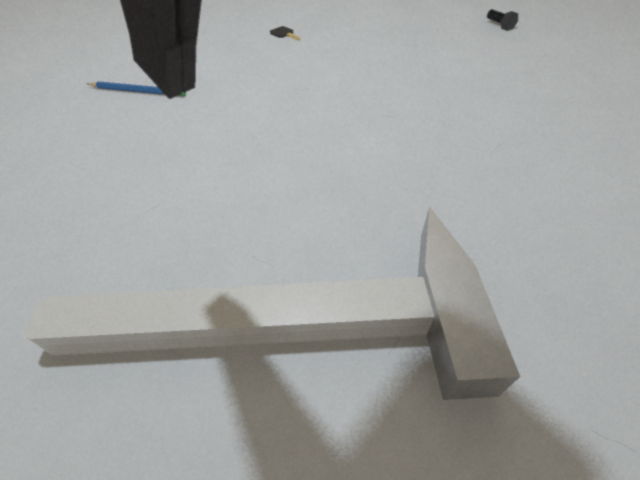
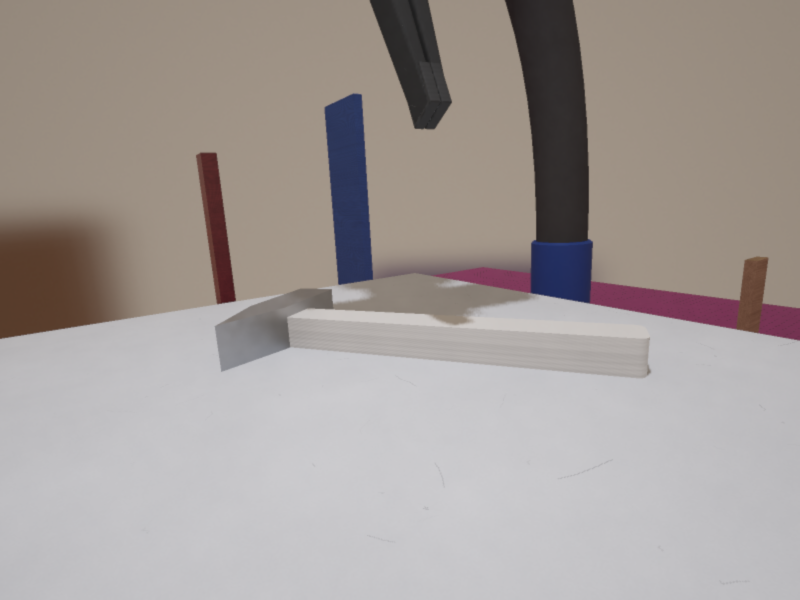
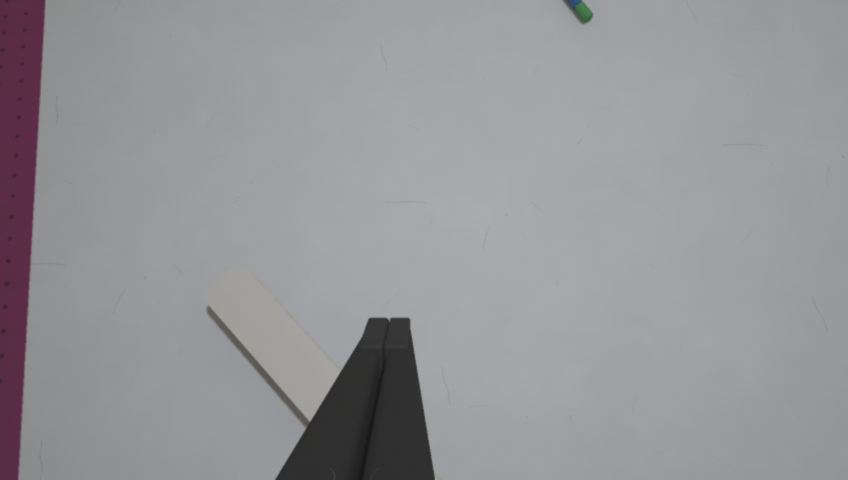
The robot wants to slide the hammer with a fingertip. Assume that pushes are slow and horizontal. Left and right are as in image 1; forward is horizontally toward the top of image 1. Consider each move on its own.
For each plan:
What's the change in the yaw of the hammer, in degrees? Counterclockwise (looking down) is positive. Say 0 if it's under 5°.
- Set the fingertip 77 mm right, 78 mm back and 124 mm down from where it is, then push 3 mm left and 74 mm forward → -41
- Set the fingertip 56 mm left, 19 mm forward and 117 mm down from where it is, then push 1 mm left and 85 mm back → 19
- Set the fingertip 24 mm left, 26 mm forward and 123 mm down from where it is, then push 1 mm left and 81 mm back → 20
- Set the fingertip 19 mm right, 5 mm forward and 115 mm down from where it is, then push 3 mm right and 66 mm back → 31
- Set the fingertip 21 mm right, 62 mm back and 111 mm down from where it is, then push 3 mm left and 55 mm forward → -23
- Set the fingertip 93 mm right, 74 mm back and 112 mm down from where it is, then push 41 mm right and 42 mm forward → 39
